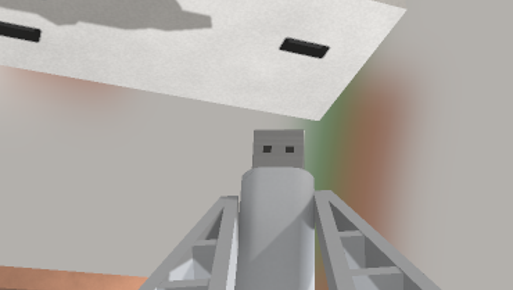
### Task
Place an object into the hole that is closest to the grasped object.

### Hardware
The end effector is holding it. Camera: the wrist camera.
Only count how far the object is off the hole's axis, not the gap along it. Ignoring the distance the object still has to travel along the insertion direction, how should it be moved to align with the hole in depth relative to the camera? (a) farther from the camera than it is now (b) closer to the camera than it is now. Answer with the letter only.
a
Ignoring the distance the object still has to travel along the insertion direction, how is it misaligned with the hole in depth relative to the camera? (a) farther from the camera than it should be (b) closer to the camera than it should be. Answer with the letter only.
b
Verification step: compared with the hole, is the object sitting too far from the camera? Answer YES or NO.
NO
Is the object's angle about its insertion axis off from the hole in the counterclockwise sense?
Yes.
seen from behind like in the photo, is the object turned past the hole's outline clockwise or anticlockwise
anticlockwise
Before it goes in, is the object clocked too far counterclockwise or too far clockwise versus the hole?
counterclockwise
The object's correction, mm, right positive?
8 mm
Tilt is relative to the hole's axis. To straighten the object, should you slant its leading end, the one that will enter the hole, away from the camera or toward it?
toward
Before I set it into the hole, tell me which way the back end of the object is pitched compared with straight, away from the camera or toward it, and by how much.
Toward the camera by 2.2°
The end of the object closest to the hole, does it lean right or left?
It leans right.
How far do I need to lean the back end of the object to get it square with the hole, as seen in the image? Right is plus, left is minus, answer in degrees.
4.6°
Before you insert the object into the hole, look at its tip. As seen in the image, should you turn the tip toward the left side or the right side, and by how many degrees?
The left side, 4.6 degrees
